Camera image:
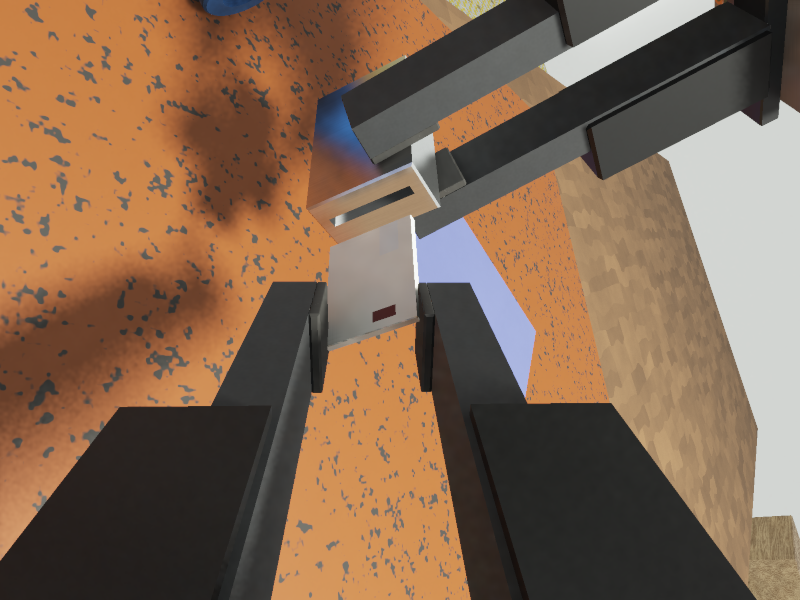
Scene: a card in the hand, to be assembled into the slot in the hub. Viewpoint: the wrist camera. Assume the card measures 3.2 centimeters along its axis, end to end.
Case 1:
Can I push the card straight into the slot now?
Yes. It's lined up and straight, so guide it straight in.

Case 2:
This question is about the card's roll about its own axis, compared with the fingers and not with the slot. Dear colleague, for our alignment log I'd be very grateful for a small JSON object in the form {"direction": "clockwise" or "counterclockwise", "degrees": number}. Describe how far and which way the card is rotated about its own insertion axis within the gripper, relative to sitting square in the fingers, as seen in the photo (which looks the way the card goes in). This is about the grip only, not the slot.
{"direction": "counterclockwise", "degrees": 30}

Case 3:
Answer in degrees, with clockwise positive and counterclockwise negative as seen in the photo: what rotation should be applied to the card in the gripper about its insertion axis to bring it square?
+30°

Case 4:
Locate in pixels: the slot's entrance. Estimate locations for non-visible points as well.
(370, 206)

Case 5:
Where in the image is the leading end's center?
(371, 233)

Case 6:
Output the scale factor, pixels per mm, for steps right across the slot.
3.7

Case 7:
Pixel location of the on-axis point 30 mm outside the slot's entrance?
(370, 293)

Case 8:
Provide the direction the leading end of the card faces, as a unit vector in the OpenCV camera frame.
[-0.04, -0.79, 0.61]

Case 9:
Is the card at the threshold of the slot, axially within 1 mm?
No

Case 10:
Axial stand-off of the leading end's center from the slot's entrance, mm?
10 mm

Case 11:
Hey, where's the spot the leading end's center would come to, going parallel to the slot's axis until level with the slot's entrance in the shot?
(371, 207)

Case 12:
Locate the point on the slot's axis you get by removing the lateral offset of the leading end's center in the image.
(370, 232)
